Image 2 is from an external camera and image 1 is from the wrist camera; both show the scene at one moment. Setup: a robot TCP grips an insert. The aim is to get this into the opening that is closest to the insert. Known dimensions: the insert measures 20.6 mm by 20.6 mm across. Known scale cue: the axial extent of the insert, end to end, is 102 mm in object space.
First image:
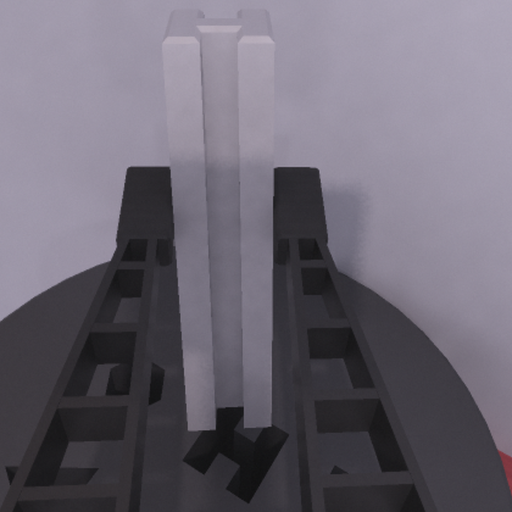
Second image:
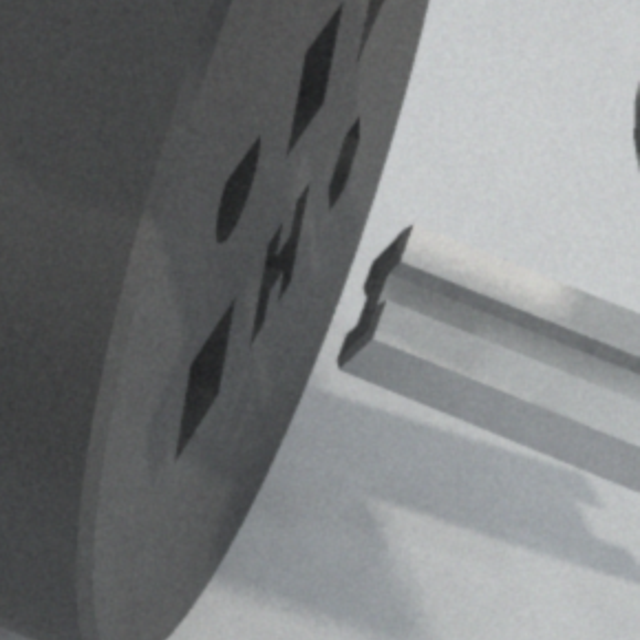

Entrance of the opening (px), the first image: (236, 447)
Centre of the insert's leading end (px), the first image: (230, 399)
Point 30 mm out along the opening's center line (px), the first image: (238, 394)
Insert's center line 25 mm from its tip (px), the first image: (228, 325)
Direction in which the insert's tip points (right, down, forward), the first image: [-0.02, 0.90, 0.44]
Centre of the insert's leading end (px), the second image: (369, 295)
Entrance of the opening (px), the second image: (280, 263)
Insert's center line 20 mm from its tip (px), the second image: (487, 343)
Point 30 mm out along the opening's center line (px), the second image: (465, 322)
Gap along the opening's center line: 1.40 cm
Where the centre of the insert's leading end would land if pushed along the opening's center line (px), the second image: (286, 269)
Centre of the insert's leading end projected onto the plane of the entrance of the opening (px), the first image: (229, 423)
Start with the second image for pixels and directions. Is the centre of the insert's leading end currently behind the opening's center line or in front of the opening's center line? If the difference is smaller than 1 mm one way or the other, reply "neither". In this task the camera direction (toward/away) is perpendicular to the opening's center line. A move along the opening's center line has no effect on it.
Behind
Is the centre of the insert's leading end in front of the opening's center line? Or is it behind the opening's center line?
Behind
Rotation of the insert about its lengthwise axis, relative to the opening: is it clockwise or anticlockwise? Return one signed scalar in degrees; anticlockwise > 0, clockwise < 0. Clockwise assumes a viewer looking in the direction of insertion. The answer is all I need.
34
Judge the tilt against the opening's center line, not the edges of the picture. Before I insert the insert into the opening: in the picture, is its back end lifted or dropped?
Dropped
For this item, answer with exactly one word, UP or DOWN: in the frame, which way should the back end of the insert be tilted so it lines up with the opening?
UP
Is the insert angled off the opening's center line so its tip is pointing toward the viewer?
Yes
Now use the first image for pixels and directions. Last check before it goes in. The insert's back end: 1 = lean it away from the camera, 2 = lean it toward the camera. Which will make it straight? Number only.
2
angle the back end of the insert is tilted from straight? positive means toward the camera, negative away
-17°
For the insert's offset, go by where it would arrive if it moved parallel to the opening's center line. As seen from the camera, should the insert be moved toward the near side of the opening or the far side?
near
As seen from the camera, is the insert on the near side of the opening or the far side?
far
